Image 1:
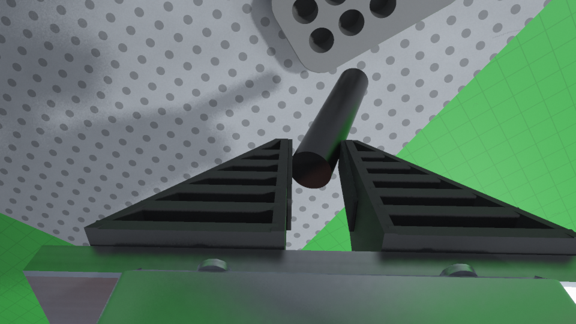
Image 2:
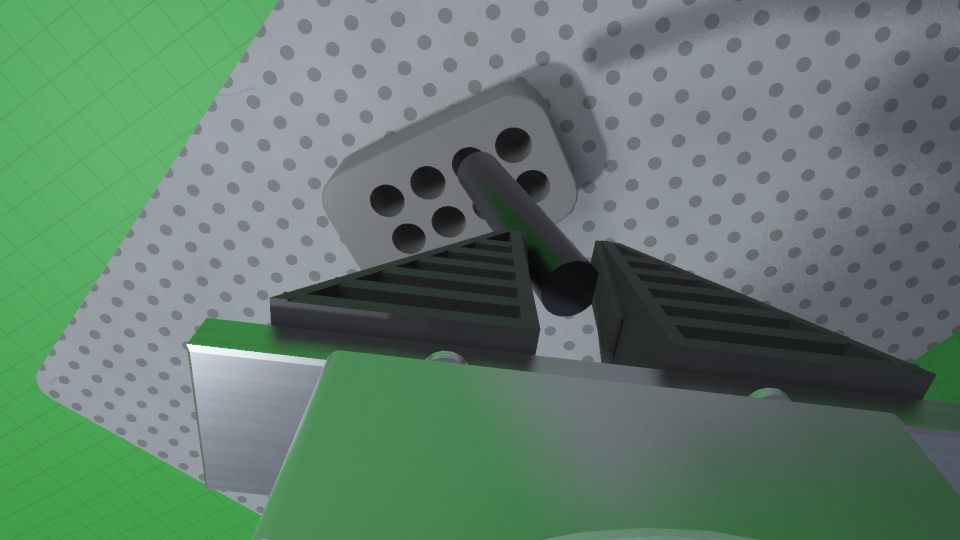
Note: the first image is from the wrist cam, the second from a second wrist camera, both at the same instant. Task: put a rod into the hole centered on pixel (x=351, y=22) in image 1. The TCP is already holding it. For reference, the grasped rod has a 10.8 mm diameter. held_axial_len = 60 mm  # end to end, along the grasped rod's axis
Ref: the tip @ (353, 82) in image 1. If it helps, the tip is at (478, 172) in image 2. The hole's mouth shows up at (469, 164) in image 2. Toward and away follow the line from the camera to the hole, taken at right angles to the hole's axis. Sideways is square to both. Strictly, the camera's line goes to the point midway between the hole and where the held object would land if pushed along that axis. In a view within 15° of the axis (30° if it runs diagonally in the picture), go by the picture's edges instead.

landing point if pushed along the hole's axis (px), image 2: (484, 127)
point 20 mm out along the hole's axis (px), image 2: (466, 187)
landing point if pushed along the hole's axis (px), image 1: (341, 50)
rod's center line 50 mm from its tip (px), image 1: (319, 150)
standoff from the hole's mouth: 40.7 mm

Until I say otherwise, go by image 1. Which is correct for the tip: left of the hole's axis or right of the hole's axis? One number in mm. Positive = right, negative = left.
-8.7

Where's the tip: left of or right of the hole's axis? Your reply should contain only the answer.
left
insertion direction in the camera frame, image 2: [0.04, -0.47, 0.88]
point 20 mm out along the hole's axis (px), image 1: (357, 34)

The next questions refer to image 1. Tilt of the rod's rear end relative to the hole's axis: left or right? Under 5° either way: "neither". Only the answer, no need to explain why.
left

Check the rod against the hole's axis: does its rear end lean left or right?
left
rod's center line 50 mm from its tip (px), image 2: (551, 263)

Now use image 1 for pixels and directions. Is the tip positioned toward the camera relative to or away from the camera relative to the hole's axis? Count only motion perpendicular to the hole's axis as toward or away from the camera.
away
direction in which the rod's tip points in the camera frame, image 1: [0.31, -0.53, 0.79]
